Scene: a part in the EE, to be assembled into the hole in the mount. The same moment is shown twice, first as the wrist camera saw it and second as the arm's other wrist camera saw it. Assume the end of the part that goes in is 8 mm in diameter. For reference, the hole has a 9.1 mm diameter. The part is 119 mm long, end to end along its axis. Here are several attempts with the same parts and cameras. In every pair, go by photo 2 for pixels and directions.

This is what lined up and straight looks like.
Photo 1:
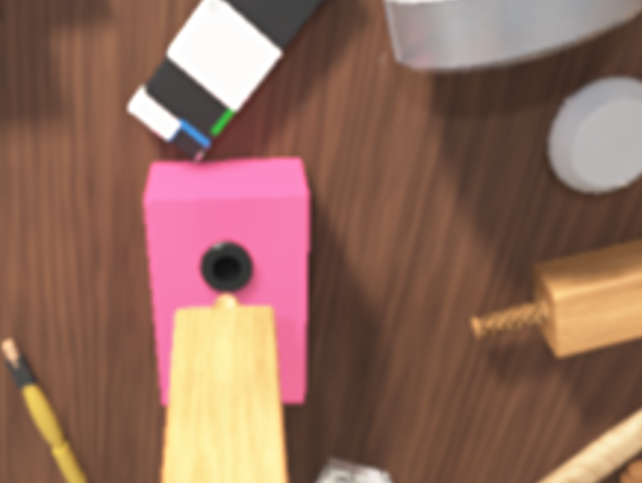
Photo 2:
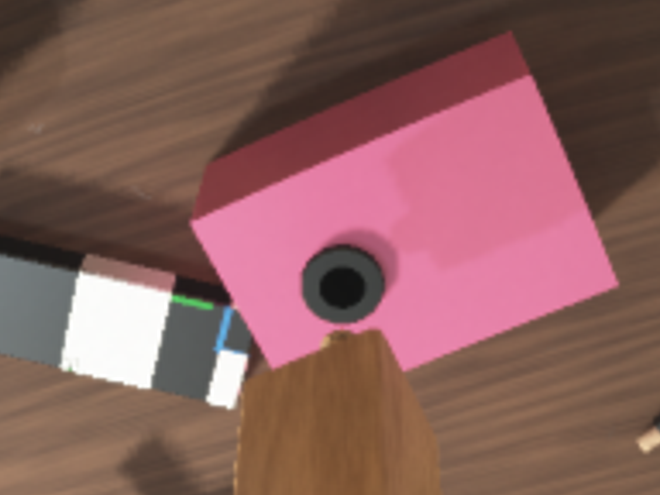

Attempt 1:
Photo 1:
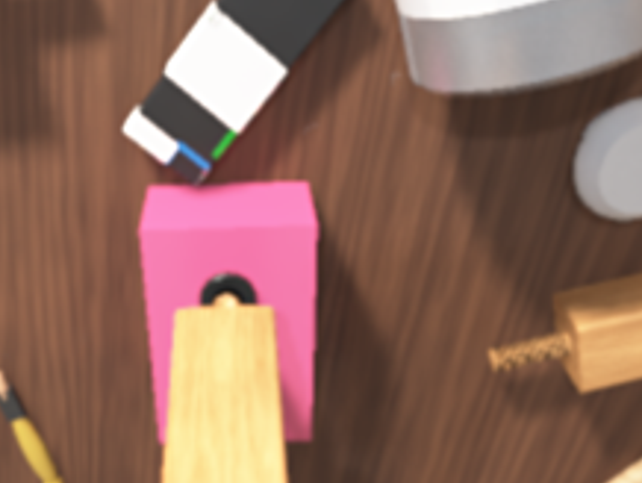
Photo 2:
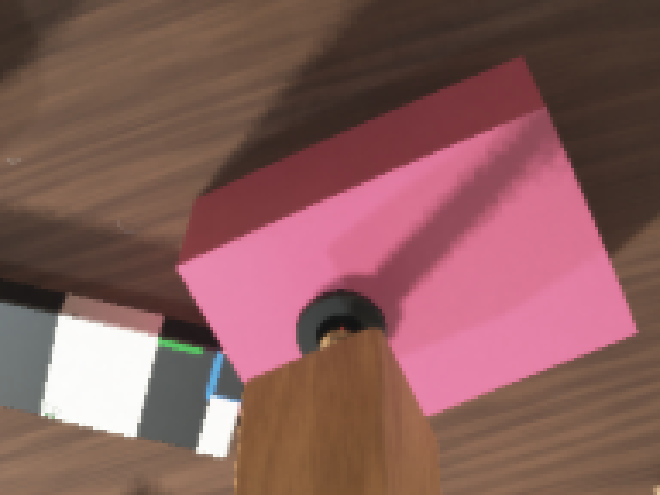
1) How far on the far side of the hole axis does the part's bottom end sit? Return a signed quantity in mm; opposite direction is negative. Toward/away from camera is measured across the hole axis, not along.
0.5
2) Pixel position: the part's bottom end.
[342, 347]
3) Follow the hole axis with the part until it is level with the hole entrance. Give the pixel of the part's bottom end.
[342, 338]
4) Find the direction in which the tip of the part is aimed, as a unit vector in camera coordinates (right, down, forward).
[0.00, -0.58, 0.82]

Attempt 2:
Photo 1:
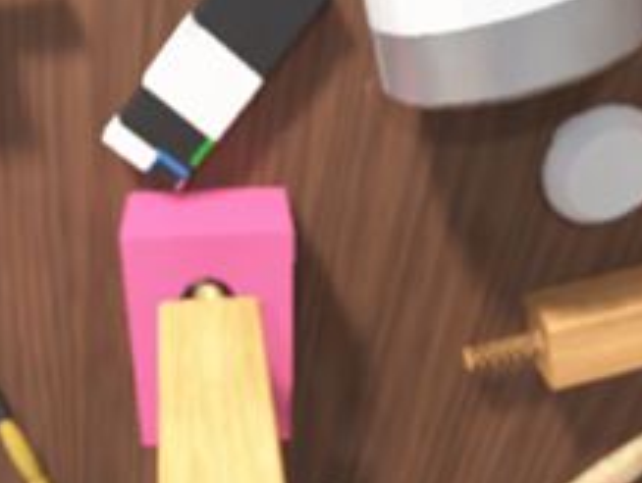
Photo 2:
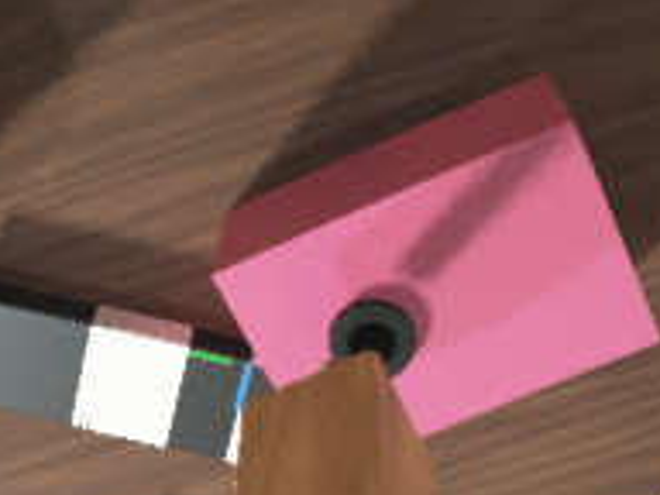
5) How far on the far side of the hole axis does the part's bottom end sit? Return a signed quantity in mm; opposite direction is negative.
2.5
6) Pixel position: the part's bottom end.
[336, 377]
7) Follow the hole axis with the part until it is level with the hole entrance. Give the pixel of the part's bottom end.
[336, 357]
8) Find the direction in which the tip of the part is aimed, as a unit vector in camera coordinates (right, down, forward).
[-0.01, -0.53, 0.85]

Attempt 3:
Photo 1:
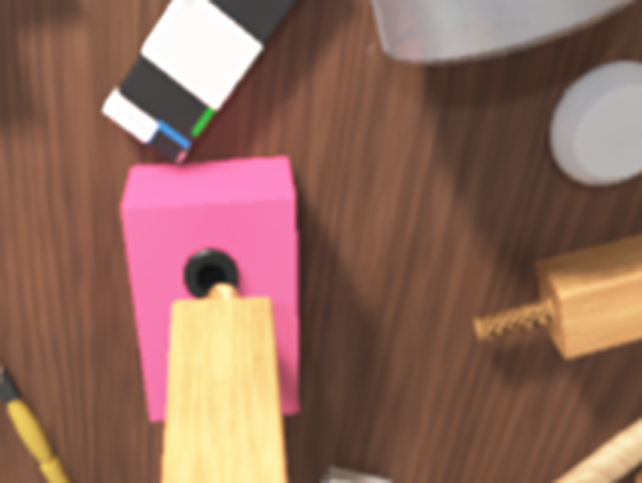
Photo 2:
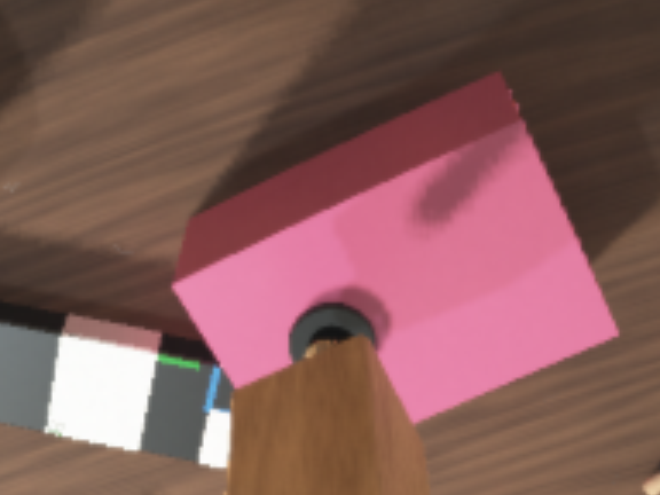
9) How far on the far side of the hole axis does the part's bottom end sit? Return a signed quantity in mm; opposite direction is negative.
-3.4
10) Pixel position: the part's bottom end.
[326, 358]
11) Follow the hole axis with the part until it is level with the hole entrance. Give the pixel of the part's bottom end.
[326, 331]
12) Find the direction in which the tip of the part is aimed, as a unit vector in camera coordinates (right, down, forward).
[-0.03, -0.56, 0.83]

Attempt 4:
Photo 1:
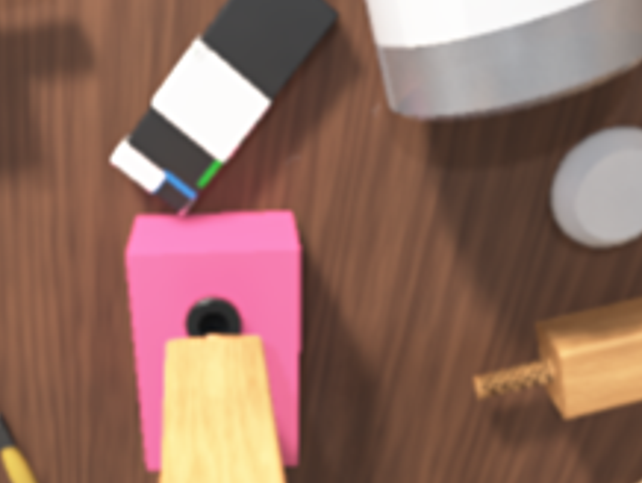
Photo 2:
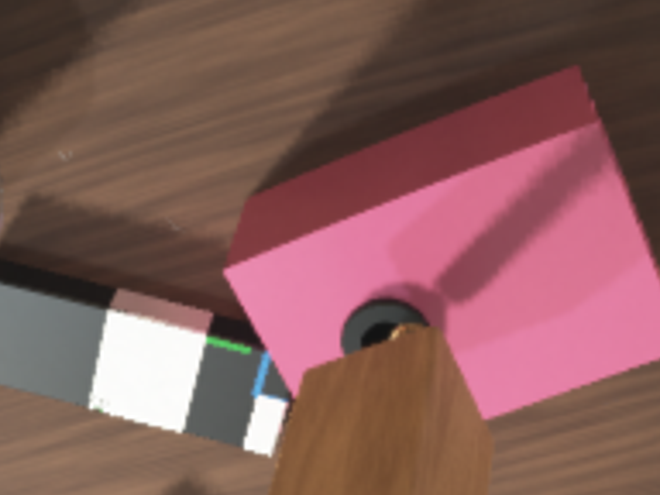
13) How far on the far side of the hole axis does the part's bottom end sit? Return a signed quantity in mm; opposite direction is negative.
-2.4
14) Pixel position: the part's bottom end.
[412, 341]
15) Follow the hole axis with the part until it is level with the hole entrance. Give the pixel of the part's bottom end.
[412, 334]
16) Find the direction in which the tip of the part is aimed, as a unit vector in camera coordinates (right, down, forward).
[0.13, -0.59, 0.80]
